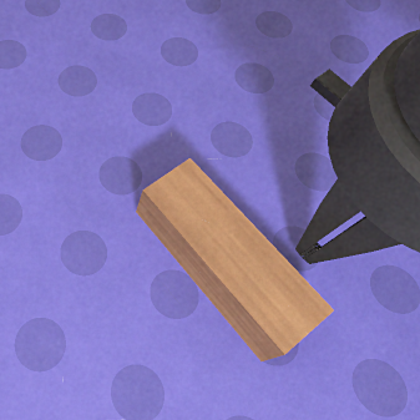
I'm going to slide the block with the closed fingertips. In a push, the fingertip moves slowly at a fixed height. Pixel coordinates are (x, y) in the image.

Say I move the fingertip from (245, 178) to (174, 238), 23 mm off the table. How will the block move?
It slides, and turns counterclockwise by about 35° (seen from above).
